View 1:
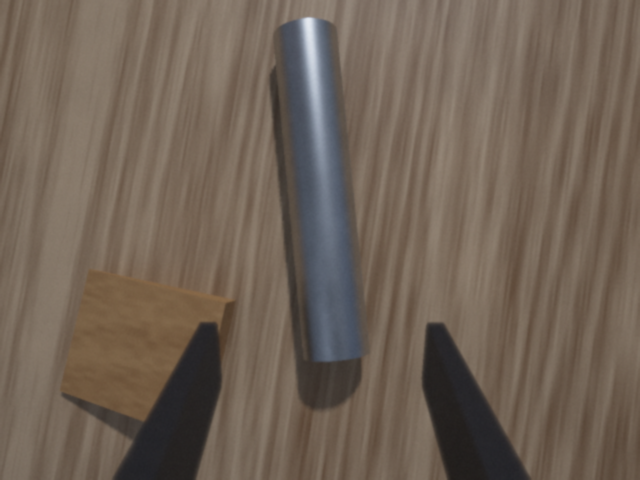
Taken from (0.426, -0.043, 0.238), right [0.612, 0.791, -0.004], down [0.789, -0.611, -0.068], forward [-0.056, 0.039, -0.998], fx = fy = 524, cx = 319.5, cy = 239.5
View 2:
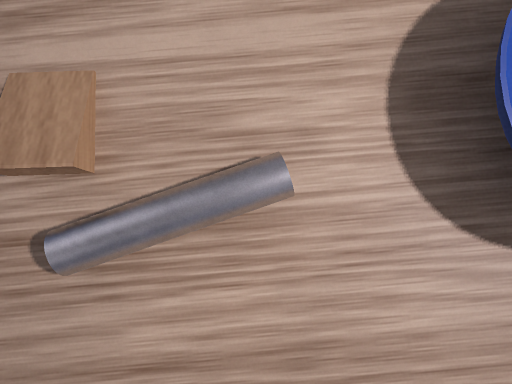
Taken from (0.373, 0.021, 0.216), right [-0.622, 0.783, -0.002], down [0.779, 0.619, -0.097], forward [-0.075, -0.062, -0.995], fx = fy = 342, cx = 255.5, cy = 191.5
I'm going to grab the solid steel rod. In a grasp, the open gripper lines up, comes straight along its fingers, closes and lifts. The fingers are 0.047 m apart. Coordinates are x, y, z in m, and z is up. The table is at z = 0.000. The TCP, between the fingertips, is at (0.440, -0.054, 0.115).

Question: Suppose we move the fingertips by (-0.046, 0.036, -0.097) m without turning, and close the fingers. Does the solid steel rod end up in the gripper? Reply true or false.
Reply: true
